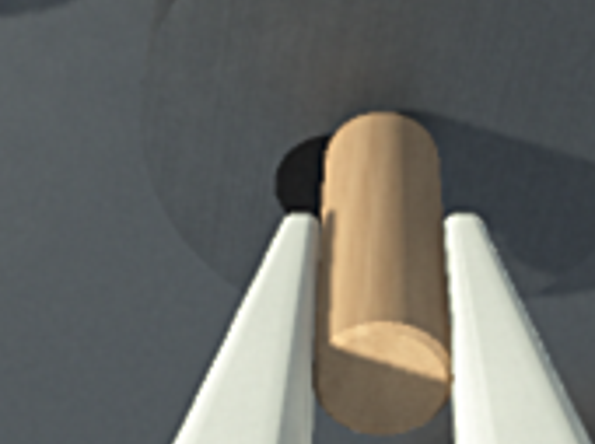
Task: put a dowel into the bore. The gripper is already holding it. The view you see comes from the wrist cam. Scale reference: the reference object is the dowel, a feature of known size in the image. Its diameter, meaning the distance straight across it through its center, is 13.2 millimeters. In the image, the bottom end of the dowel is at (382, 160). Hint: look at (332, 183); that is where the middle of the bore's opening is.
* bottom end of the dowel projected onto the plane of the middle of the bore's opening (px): (380, 147)
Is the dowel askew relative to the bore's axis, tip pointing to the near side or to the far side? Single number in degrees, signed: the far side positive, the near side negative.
4
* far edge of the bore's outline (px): (338, 230)
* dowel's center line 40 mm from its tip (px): (382, 368)
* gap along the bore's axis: 2.8 mm
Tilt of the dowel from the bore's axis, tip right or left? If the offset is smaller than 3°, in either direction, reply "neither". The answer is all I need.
right
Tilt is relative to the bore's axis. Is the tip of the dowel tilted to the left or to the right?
The tip is tilted to the right.
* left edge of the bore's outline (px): (274, 189)
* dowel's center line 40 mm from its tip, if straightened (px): (414, 390)
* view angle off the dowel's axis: 29°
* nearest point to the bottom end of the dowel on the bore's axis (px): (333, 196)
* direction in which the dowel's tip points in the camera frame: [0.00, -0.54, 0.84]
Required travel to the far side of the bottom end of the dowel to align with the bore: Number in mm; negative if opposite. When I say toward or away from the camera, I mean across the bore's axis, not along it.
4.4
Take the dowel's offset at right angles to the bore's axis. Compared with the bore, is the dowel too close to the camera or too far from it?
Too close
